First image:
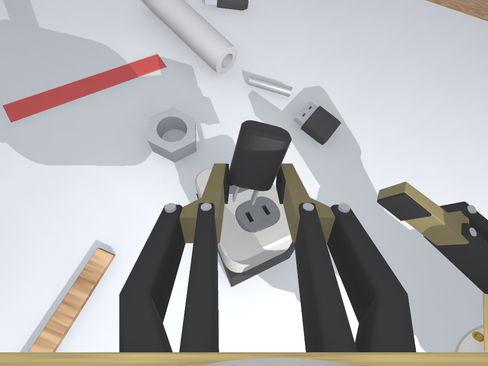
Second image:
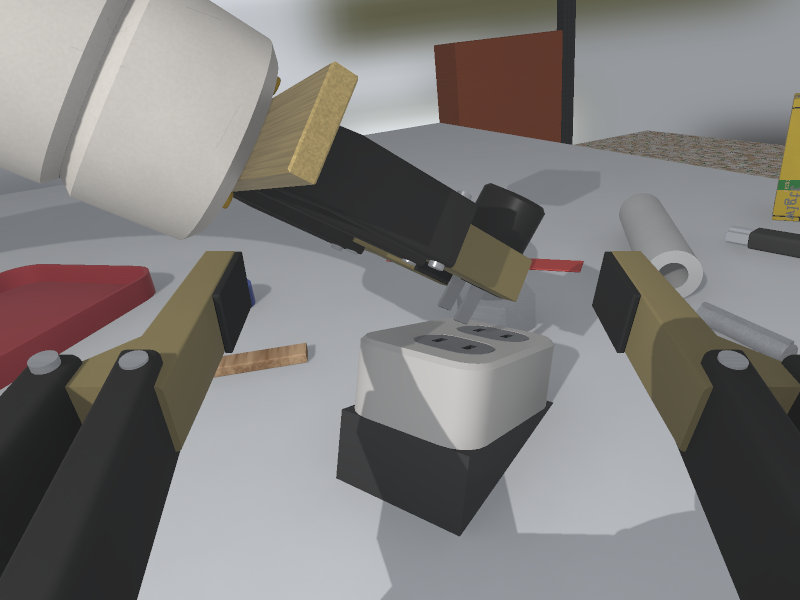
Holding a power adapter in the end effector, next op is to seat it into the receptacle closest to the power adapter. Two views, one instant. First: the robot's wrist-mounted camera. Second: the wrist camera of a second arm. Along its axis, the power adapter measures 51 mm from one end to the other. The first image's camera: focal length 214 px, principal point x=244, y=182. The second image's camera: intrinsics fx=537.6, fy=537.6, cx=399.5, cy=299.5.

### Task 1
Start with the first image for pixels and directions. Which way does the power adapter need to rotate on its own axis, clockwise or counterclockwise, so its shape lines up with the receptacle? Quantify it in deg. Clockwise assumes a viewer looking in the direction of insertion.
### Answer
counterclockwise, 25°
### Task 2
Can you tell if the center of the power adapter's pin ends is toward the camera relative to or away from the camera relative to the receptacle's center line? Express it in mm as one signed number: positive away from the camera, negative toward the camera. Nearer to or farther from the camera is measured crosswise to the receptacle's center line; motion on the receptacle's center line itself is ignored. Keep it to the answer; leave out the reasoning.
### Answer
+4
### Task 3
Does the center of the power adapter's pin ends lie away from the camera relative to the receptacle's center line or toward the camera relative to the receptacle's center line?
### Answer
away
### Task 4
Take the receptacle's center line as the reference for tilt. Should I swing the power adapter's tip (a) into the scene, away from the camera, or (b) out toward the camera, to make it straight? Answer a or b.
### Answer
a
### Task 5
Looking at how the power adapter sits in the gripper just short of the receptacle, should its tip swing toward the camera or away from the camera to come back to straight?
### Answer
Its tip should swing 18° away from the camera.
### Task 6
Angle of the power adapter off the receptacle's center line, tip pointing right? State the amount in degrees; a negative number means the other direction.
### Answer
-12
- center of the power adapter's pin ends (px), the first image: x=242, y=200
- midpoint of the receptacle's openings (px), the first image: x=257, y=213
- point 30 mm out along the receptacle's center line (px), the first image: x=261, y=187
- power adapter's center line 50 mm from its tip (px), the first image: x=267, y=130
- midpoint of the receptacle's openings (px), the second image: x=454, y=343
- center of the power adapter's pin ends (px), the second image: x=451, y=314
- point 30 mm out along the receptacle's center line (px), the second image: x=463, y=263
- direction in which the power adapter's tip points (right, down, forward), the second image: [-0.45, 0.87, 0.20]
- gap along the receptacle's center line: 9 mm
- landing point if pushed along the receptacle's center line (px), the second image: x=449, y=336
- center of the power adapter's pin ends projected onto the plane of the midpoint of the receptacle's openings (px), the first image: x=242, y=207
